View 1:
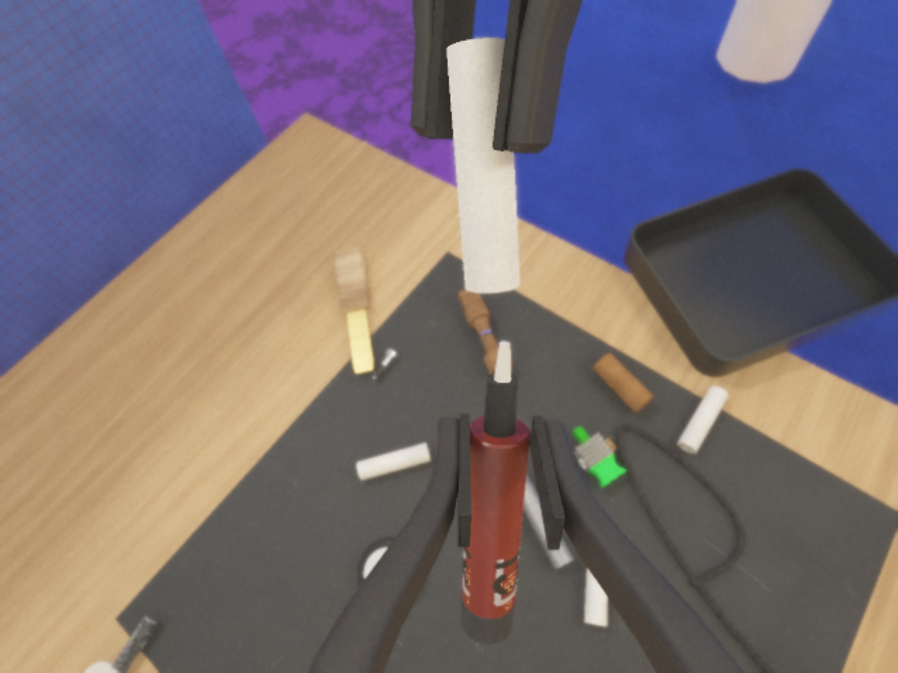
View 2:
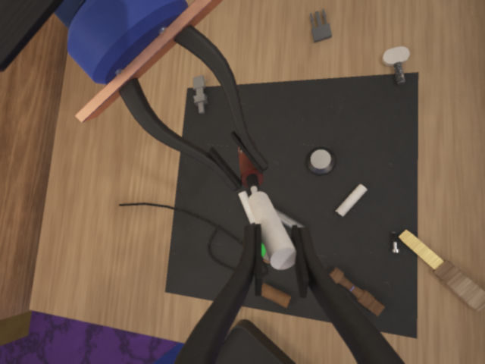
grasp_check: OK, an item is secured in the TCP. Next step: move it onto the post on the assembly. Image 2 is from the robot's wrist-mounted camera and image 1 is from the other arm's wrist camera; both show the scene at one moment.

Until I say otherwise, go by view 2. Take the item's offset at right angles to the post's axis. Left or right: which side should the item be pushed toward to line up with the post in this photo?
left

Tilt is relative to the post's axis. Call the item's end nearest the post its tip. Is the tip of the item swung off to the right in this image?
No.

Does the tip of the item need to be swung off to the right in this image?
Yes.

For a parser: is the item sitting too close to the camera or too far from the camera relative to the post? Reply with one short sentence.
It is too close to the camera.
